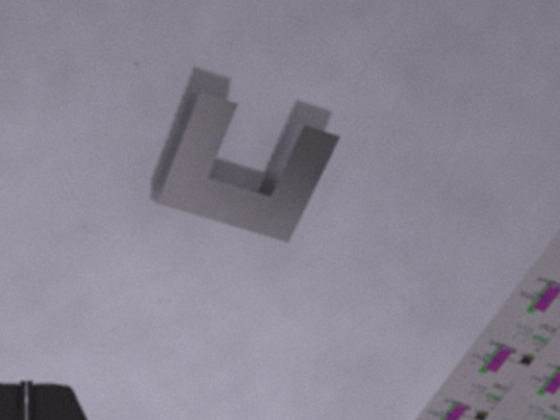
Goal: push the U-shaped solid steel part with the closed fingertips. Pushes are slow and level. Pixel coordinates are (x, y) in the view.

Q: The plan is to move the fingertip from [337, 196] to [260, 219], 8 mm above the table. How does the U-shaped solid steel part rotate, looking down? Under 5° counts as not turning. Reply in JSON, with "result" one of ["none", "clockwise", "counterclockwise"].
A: {"result": "clockwise"}

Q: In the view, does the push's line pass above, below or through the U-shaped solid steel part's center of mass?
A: Below it

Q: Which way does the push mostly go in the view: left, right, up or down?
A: left
